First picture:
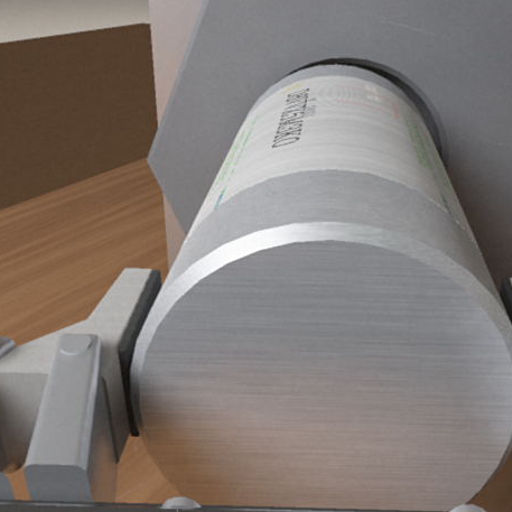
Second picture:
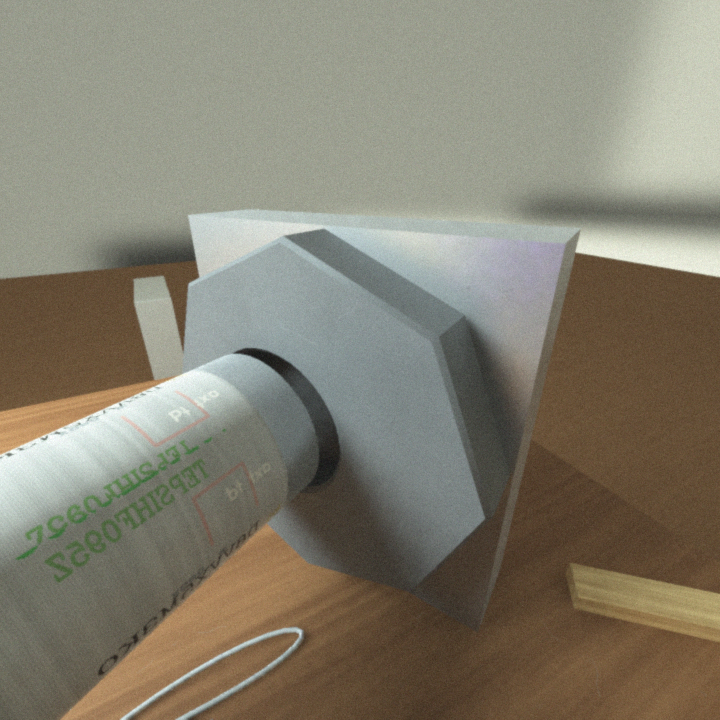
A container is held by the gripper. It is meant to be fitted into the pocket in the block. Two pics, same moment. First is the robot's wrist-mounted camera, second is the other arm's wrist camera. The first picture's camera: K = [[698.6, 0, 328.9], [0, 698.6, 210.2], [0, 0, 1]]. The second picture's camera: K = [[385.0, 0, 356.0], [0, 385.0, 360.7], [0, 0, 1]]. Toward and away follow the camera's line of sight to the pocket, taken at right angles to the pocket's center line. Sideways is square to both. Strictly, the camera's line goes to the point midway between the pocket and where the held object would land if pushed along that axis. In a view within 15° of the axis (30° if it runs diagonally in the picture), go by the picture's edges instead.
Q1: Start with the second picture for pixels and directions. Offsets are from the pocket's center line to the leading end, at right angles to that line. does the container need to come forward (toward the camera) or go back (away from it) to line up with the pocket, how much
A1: forward, 1.7 mm

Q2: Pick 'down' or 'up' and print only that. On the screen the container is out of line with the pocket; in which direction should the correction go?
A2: down

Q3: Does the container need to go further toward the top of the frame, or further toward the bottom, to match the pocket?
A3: Further toward the bottom
